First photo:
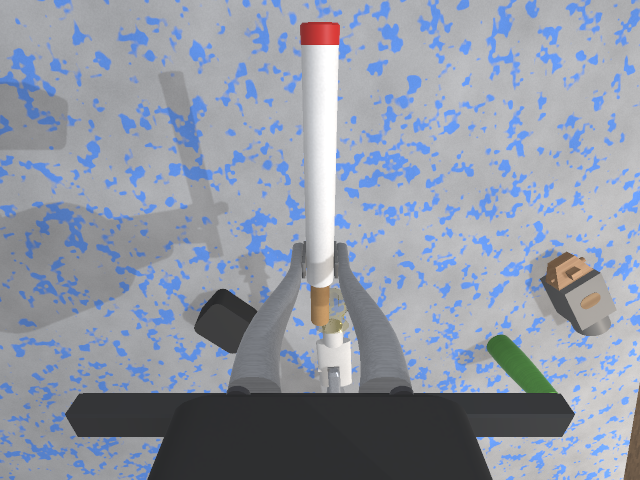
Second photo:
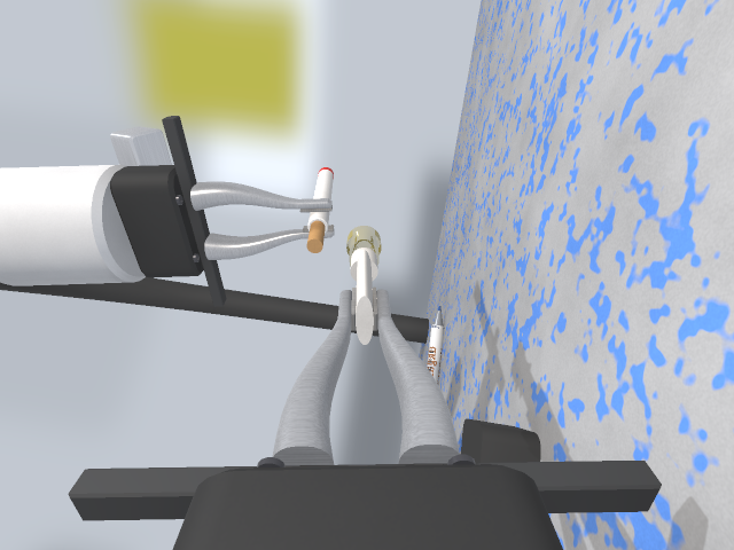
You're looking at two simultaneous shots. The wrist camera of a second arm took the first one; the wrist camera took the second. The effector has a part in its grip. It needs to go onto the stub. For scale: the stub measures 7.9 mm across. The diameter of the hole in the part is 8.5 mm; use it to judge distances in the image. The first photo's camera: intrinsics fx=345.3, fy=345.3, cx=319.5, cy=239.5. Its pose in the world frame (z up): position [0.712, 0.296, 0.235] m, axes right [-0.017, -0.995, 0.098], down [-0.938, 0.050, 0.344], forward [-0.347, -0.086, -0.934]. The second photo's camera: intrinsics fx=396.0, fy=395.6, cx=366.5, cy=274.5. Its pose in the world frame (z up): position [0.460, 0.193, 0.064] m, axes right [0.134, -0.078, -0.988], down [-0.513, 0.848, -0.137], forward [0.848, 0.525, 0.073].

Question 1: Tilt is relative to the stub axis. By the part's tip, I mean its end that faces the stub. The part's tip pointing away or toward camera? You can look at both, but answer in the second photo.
away
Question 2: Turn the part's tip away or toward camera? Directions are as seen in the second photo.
toward
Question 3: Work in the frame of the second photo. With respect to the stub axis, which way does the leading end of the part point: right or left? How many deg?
right, 1.9 degrees
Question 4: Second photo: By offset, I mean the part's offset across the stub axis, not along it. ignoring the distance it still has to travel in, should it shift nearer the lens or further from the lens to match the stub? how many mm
further from the lens, 7.6 mm
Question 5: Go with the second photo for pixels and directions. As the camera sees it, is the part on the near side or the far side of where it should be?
the near side
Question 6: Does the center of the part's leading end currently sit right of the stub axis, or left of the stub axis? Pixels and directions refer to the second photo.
right
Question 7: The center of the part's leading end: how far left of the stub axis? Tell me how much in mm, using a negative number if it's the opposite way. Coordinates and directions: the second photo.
-23.1
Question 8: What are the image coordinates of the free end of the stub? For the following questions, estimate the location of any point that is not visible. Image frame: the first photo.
(320, 319)
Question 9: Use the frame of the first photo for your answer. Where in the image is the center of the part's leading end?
(330, 296)
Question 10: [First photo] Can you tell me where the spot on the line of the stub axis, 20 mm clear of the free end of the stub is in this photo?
(320, 351)
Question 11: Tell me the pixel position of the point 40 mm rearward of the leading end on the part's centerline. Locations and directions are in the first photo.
(334, 352)
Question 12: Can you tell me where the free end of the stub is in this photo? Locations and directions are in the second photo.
(314, 246)
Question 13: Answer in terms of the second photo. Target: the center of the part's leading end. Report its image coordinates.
(363, 240)
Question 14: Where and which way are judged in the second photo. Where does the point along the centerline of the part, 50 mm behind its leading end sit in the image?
(364, 296)
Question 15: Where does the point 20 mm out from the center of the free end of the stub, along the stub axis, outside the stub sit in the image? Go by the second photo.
(311, 267)
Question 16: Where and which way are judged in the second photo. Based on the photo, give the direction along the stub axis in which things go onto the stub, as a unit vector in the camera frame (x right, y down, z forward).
[-0.04, -0.53, 0.85]
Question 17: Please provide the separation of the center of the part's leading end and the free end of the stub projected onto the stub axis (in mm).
6.5 mm
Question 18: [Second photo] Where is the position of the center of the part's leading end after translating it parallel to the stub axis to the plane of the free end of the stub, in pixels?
(363, 234)
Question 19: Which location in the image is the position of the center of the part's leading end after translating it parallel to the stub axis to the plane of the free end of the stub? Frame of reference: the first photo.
(330, 286)
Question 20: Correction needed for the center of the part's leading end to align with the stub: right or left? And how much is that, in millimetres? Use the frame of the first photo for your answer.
left, 4.8 mm
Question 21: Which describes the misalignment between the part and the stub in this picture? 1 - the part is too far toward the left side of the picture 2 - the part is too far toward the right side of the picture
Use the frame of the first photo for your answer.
2
